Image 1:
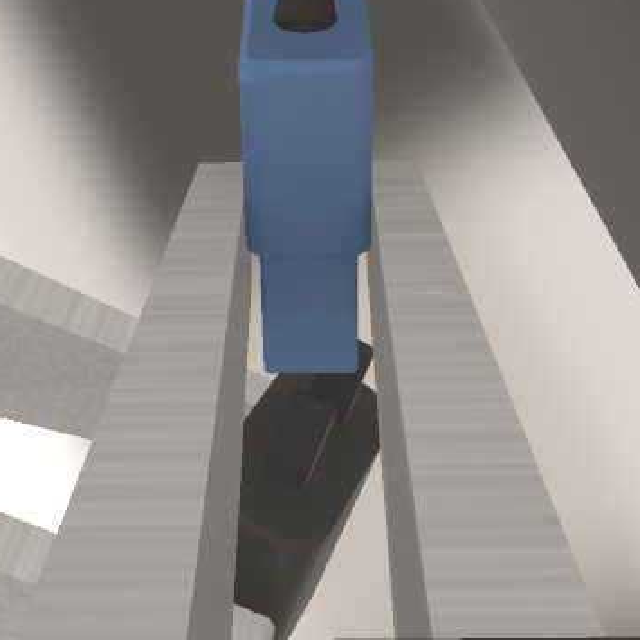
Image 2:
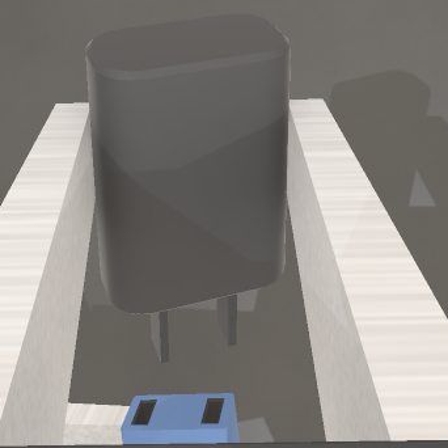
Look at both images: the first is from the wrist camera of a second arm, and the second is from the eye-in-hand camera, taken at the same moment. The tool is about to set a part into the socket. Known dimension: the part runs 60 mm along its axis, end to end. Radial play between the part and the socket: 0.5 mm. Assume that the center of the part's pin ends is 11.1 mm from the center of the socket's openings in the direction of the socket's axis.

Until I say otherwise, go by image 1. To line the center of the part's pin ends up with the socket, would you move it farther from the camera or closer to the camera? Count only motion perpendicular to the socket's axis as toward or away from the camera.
Closer
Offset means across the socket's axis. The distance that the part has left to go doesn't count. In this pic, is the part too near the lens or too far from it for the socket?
Too far
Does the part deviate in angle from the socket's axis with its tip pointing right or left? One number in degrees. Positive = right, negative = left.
15
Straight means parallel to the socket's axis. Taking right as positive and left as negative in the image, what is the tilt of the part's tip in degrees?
15°
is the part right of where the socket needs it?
yes
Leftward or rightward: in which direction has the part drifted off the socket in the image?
Rightward
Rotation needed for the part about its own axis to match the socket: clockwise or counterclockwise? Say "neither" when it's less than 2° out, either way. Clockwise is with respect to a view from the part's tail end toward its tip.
Clockwise
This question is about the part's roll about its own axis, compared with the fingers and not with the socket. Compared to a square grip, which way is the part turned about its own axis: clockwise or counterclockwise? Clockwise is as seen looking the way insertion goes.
Counterclockwise
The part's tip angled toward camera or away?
toward
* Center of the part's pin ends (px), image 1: [335, 368]
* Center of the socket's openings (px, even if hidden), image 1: [310, 320]
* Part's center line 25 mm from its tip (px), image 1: [290, 481]
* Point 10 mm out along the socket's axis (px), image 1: [311, 382]
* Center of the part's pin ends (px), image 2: [193, 343]
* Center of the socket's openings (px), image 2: [178, 411]
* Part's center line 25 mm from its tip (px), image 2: [191, 228]
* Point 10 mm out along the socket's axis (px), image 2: [171, 358]
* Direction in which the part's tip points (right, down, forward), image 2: [0.02, 0.93, 0.37]
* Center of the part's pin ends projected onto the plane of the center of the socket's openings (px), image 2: [201, 401]
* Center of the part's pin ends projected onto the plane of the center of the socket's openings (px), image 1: [334, 301]
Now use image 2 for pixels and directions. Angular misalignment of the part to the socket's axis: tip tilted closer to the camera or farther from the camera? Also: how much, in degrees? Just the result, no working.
17° farther
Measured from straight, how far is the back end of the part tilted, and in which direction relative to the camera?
17°, toward the camera
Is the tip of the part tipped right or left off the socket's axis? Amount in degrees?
5° left
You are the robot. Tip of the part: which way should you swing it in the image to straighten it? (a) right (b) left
a
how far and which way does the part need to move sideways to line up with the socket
4.4 mm left
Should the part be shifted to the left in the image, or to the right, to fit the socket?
It should be shifted to the left.
